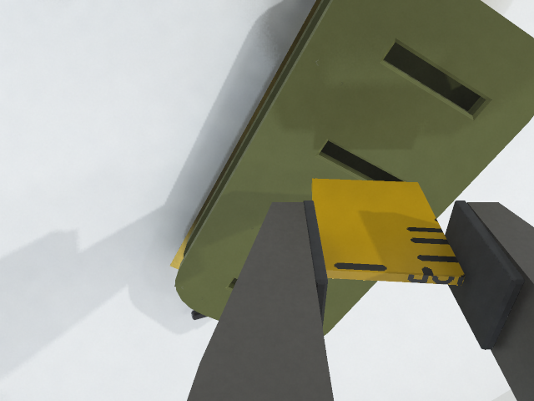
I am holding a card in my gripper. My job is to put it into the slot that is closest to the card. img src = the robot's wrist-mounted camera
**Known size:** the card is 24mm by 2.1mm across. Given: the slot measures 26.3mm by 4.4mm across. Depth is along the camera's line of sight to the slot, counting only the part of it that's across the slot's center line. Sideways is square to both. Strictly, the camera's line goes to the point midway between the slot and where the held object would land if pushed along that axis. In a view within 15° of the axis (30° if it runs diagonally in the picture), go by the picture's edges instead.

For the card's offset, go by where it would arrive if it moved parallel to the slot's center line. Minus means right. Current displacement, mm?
1.6 mm

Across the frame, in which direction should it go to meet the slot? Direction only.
right

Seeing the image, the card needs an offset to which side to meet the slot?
The right

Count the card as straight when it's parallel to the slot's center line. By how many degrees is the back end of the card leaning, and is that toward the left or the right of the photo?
2°, toward the left.

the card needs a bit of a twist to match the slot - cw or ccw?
cw

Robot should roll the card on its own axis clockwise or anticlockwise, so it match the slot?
clockwise

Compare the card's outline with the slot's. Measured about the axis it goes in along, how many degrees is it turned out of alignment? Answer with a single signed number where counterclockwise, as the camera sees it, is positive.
+29 degrees

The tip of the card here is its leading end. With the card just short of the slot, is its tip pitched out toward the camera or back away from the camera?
Back away from the camera

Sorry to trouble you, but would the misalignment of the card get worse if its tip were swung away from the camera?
Yes

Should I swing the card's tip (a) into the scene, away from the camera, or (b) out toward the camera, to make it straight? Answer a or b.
b

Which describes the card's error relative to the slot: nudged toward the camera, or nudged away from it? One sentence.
It's nudged toward the camera.
